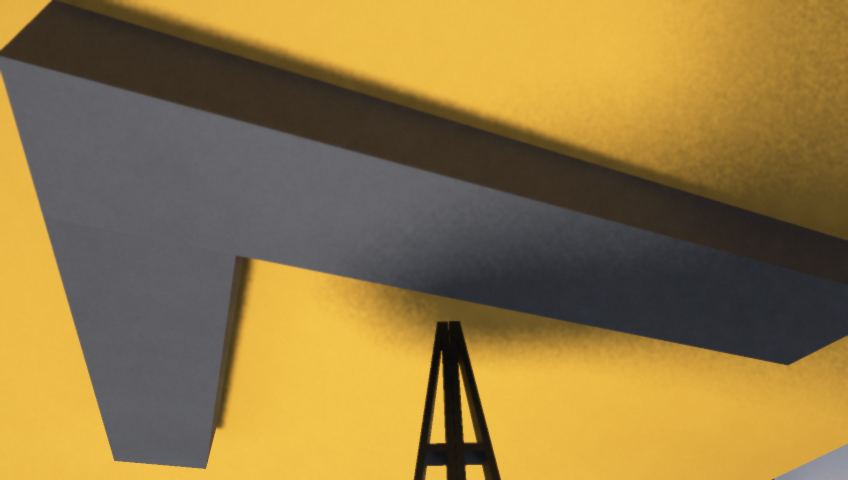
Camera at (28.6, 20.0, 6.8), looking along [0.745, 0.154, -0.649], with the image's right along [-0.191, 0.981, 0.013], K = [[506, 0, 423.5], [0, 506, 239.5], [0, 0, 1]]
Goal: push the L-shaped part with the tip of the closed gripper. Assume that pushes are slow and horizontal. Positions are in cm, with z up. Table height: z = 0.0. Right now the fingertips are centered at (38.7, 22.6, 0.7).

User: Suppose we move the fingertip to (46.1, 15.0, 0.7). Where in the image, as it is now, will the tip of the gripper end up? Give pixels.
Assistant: (163, 425)

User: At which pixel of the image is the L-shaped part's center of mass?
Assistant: (334, 303)

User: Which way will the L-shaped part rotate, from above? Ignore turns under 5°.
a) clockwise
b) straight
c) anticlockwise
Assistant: a

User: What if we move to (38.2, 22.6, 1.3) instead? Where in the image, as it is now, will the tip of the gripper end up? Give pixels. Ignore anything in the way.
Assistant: (452, 338)

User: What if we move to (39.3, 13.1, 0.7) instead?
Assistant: (6, 303)

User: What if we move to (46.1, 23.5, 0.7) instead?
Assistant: (425, 439)
